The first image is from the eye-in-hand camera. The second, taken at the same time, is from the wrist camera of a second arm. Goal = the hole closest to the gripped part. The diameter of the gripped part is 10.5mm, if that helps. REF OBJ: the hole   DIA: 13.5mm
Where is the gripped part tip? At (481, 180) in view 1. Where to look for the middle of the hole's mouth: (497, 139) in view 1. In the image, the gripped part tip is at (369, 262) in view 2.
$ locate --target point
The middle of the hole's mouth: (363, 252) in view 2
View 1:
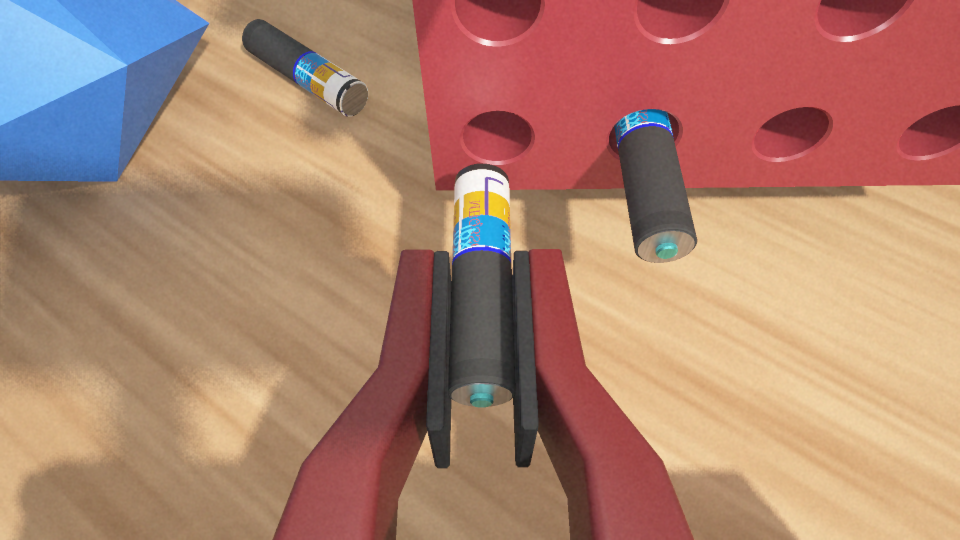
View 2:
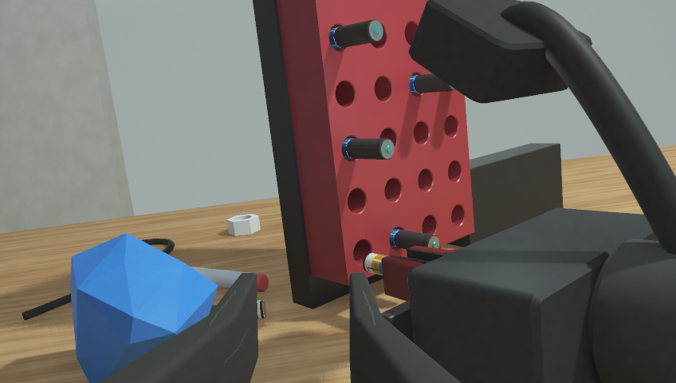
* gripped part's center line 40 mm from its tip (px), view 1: (481, 372)
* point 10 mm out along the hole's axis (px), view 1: (498, 178)
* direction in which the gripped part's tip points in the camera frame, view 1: [0.00, -0.84, 0.54]
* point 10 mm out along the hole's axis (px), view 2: (376, 254)
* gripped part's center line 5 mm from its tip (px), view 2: (375, 263)
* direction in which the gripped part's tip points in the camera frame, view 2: [-0.66, -0.07, 0.75]
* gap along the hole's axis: 7 mm
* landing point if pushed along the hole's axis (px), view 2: (359, 260)
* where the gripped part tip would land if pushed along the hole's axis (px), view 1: (481, 152)
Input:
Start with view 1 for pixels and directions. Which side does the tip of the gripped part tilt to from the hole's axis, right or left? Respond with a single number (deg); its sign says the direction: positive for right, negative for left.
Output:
0
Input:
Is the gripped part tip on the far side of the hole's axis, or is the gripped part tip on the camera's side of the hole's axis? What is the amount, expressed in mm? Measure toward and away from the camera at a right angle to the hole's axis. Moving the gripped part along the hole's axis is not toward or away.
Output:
far side, 4 mm
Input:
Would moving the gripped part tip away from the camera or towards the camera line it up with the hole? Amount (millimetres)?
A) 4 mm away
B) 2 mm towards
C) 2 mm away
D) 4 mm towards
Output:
D
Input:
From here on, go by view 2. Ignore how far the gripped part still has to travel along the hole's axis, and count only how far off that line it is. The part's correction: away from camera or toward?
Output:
Away from the camera.
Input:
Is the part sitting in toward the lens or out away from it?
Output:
in
